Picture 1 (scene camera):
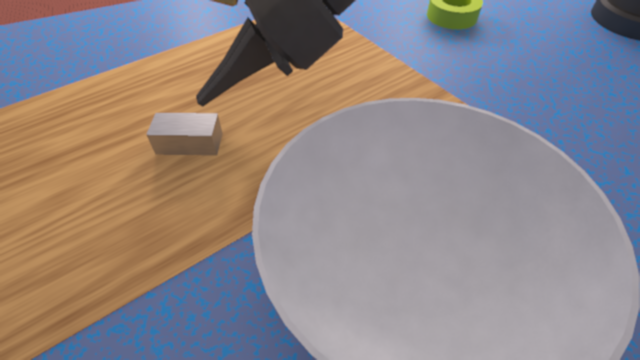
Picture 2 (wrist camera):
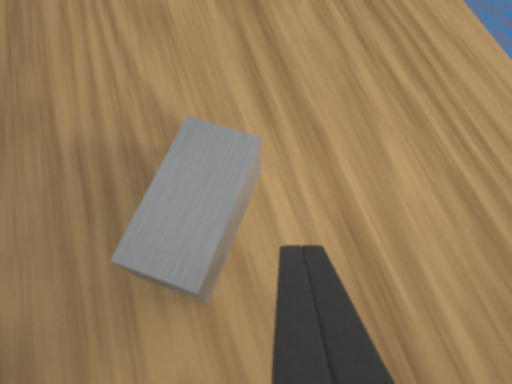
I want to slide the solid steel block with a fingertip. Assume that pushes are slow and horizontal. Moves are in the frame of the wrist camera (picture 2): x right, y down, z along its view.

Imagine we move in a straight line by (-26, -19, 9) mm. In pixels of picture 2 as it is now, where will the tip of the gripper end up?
(209, 181)

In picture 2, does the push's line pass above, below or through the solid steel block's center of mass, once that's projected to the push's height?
Above it

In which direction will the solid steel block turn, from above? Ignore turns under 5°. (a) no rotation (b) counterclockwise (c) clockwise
b

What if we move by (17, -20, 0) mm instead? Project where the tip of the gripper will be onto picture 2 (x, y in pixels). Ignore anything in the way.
(364, 178)

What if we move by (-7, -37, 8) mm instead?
(272, 120)
